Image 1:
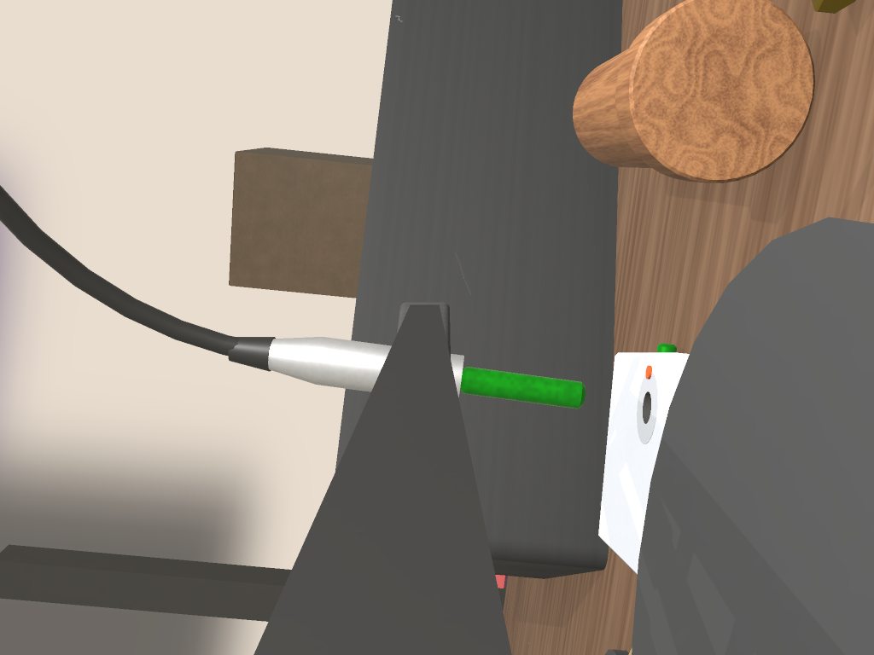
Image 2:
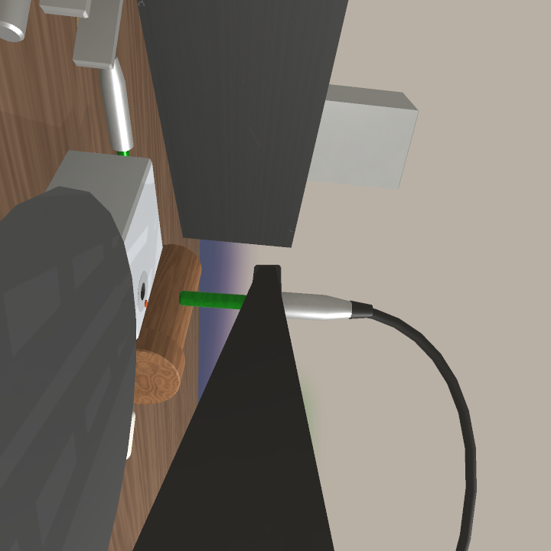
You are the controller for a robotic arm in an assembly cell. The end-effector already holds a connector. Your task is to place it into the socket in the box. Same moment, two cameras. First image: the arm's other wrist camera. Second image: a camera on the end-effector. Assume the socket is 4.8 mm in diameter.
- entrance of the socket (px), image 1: [647, 407]
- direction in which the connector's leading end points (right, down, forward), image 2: [-0.99, -0.07, -0.11]
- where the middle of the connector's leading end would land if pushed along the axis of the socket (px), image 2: [142, 294]
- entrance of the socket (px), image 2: [142, 291]
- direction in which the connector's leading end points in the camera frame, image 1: [0.99, 0.13, -0.02]
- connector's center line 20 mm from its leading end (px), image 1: [447, 377]
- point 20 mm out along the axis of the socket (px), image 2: [219, 298]
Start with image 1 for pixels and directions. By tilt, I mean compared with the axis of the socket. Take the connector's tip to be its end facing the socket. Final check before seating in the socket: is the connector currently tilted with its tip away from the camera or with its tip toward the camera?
It is tilted with its tip 3° toward the camera.
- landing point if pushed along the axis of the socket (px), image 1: [648, 402]
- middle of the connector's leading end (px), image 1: [583, 396]
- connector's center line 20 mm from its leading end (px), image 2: [255, 303]
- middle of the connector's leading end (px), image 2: [179, 297]
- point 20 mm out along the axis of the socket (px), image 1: [511, 394]
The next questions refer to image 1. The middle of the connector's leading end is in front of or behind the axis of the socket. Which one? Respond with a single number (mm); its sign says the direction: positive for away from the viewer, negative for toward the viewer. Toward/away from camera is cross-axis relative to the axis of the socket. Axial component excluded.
0
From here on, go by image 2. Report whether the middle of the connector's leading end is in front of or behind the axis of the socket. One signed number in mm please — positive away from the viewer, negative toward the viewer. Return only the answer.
0
